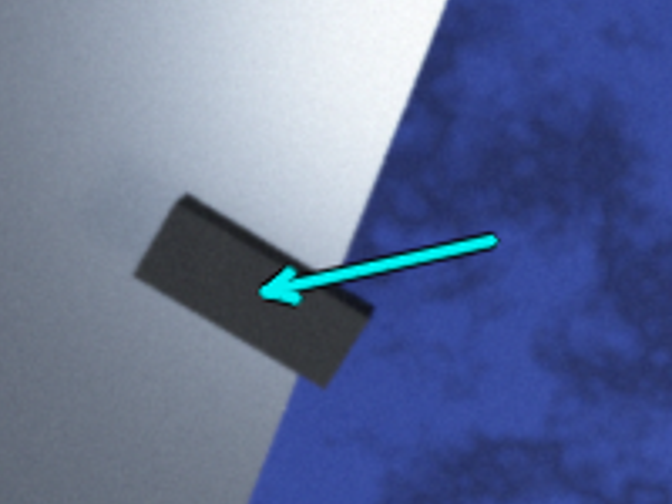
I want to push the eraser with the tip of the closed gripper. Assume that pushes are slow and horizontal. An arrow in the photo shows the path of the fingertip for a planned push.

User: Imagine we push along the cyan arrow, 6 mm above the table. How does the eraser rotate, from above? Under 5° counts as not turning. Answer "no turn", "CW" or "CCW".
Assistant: CW
